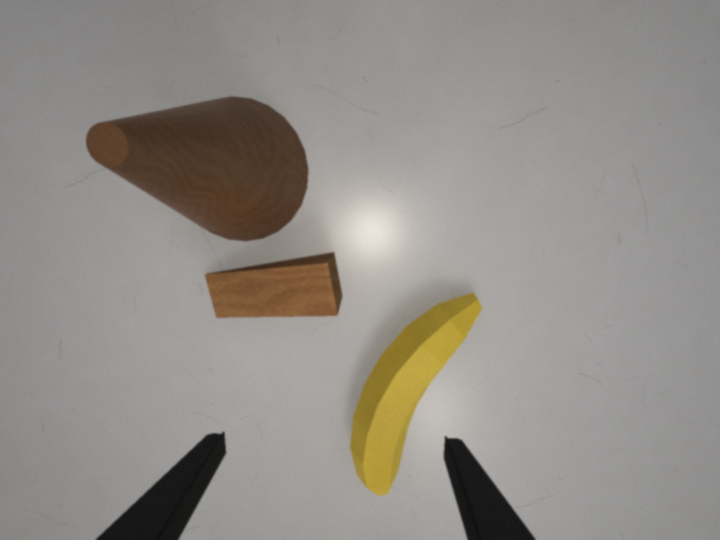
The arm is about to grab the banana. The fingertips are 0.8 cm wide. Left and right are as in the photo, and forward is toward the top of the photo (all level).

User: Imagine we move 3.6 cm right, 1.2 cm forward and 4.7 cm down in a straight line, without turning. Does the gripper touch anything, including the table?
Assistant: No
